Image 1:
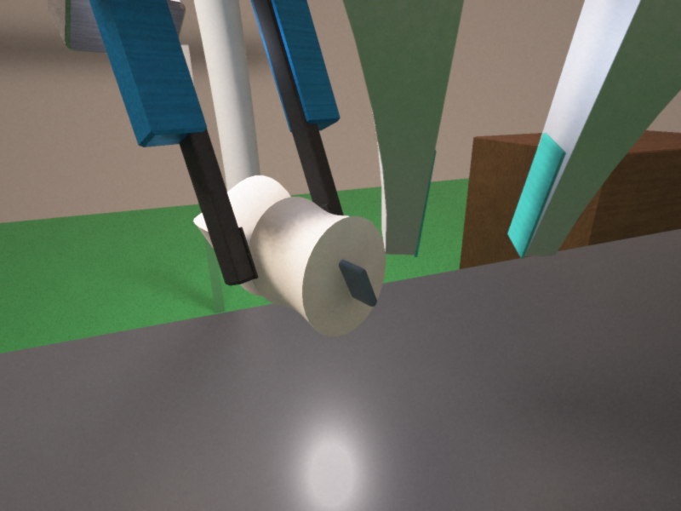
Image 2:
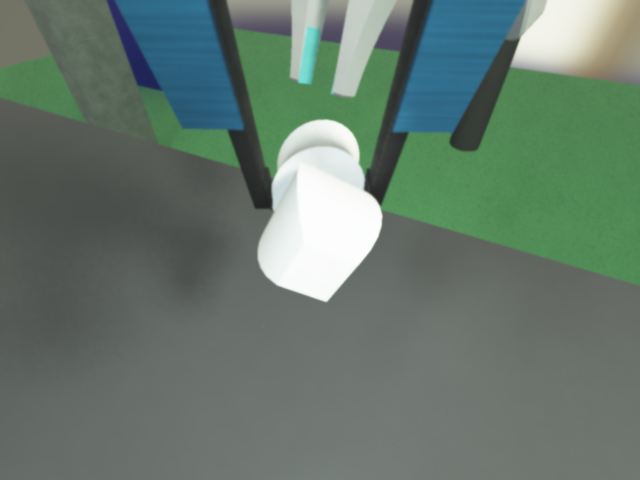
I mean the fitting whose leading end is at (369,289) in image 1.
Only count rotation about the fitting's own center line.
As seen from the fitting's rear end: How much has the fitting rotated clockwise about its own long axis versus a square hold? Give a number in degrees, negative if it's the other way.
27
